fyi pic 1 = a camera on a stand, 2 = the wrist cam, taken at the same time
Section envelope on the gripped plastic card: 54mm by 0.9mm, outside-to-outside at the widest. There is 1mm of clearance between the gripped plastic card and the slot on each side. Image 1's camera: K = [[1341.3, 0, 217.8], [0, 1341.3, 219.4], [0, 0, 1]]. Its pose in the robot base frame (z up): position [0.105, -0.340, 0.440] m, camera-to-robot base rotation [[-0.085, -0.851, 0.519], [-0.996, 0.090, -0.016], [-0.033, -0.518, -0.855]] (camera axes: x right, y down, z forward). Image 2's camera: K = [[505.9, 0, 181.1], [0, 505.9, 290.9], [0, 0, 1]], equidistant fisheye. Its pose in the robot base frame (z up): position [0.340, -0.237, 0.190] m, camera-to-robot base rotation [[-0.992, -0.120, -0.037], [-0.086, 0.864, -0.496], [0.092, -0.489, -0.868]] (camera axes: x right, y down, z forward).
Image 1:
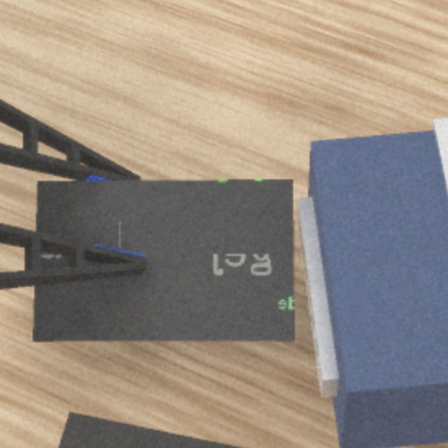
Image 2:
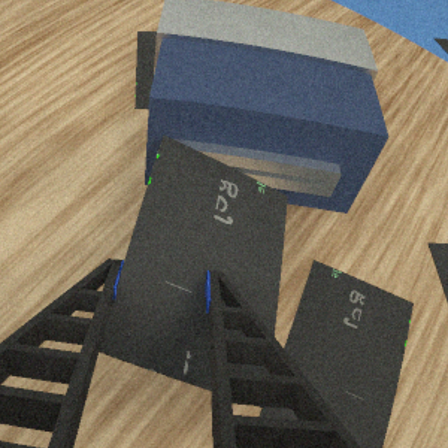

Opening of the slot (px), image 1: [309, 295]
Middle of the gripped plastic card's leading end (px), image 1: [294, 259]
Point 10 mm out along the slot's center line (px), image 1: [279, 297]
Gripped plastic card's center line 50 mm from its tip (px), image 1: [142, 259]
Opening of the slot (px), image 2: [254, 172]
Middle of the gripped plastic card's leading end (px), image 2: [228, 166]
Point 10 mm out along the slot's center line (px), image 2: [254, 191]
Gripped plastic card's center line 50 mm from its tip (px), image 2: [207, 277]
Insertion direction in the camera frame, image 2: [0.09, -0.86, 0.50]
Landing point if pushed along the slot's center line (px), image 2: [228, 158]
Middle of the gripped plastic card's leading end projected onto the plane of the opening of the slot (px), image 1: [305, 258]
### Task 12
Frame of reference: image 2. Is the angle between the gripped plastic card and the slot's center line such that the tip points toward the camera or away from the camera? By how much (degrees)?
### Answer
Away, 1 degree
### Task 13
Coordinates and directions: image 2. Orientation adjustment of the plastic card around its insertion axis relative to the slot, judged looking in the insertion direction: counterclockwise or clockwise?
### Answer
counterclockwise
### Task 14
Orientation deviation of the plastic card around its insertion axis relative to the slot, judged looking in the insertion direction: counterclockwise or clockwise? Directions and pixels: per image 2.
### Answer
clockwise
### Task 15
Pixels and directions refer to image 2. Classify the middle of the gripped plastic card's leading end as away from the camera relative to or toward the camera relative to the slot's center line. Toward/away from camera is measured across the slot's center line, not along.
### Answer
Toward
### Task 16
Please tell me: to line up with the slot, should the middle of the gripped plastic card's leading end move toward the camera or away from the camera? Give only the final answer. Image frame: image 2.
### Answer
Away
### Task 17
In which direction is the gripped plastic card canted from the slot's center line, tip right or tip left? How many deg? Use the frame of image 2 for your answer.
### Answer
Right, 6 degrees
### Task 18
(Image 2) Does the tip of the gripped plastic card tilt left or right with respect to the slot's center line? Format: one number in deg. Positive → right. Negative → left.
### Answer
6
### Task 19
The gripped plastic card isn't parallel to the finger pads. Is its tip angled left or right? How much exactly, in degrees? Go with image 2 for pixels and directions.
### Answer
Right, 6 degrees
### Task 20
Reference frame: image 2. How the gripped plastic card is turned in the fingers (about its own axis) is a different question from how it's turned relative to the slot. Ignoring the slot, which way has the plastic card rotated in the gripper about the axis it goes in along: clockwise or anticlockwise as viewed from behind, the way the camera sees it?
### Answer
clockwise
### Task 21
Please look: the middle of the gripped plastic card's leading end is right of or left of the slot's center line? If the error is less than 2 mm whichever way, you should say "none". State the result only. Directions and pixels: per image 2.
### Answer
Left
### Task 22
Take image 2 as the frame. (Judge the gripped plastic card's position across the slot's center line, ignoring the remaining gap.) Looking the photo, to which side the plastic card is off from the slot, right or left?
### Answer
Left
